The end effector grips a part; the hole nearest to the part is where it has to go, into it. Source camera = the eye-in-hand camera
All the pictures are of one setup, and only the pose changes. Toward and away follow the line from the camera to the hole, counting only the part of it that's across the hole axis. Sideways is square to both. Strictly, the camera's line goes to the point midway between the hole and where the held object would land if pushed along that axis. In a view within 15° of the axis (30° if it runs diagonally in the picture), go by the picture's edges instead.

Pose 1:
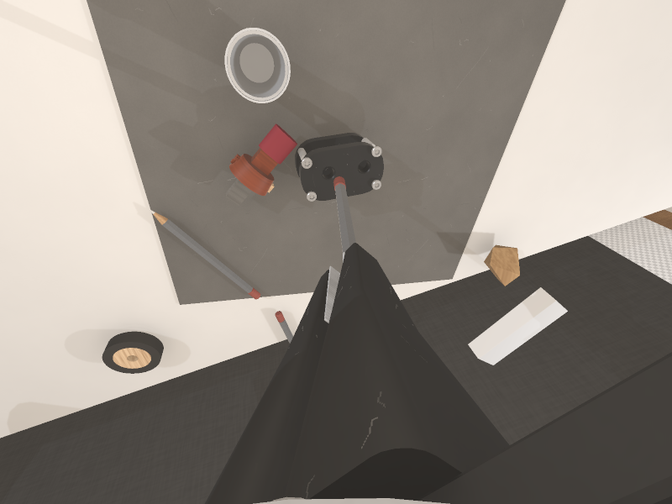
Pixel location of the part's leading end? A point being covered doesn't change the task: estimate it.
(339,181)

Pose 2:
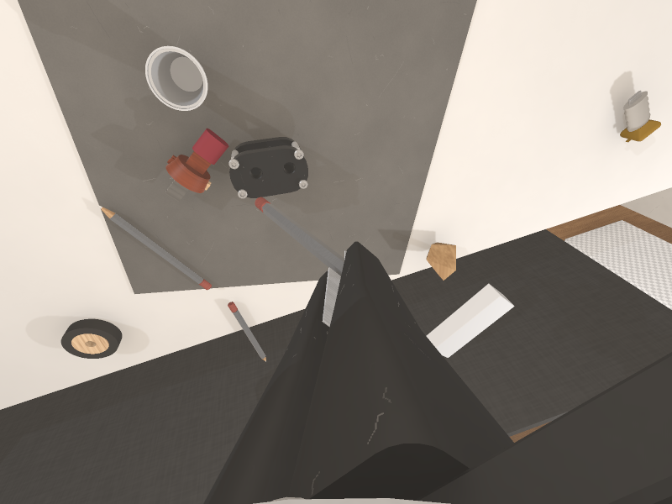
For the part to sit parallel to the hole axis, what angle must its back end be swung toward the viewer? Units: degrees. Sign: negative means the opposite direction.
-6
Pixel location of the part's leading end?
(259,202)

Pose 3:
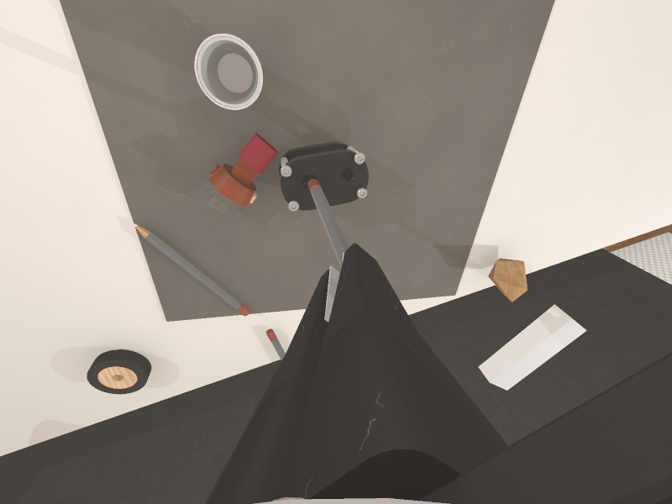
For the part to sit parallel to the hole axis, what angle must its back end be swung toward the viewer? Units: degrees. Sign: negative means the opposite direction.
5
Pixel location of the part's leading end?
(313,183)

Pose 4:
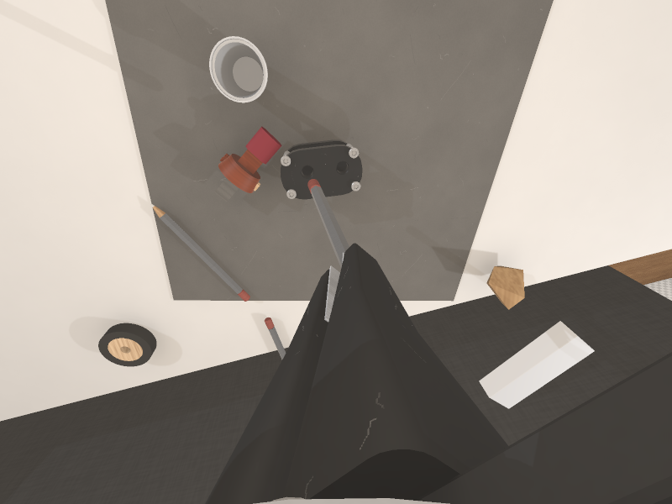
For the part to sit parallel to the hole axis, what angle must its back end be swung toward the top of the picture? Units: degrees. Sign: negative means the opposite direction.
7
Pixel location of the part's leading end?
(313,183)

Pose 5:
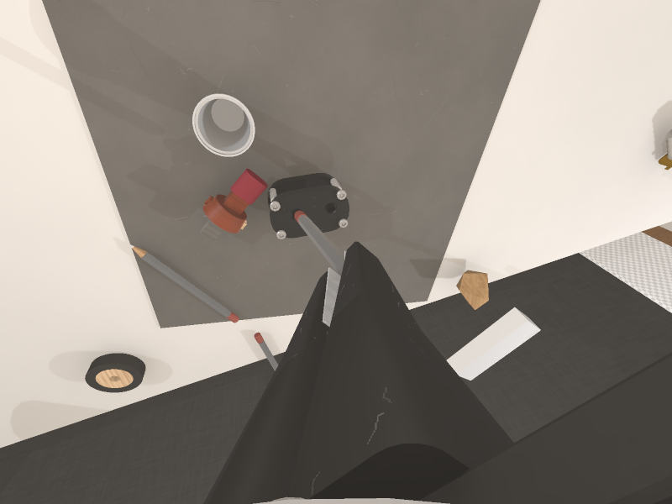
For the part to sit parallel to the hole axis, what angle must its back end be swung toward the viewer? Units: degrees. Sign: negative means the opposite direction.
-11
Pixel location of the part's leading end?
(299,215)

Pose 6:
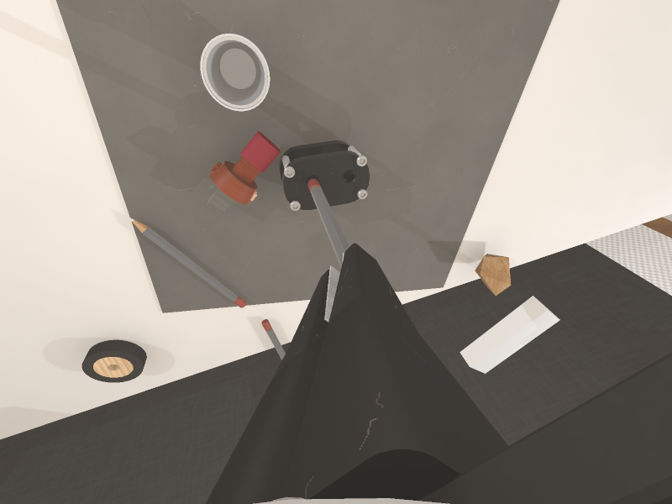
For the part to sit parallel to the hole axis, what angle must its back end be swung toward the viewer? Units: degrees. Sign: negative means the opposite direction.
0
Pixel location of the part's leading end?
(313,183)

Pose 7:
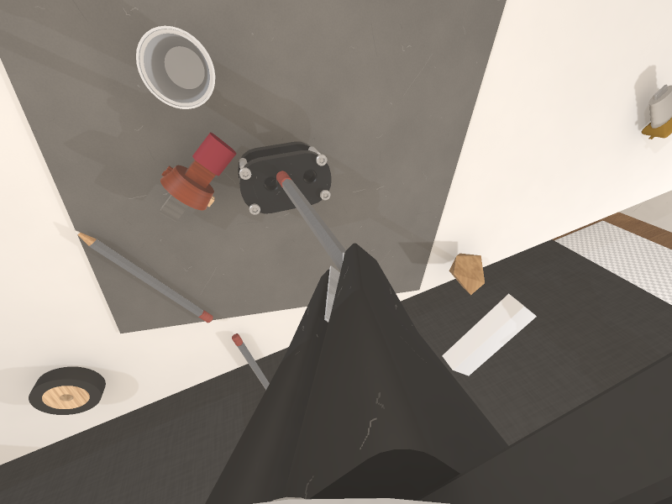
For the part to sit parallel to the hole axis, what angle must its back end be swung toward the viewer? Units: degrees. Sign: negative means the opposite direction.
9
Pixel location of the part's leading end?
(281,176)

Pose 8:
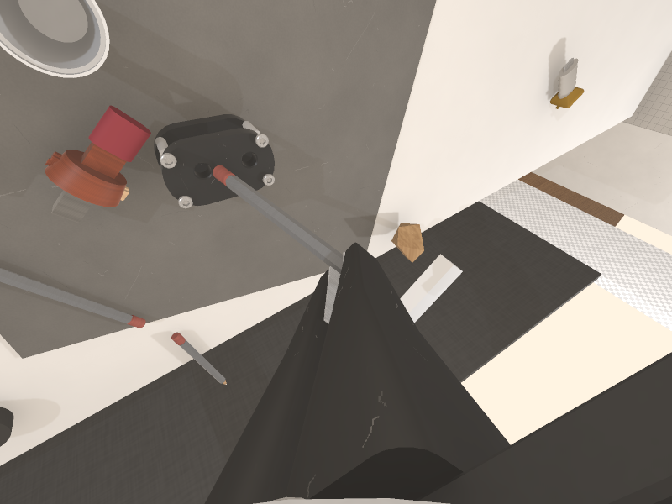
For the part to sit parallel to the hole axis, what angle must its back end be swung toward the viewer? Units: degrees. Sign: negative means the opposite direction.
11
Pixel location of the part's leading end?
(217,170)
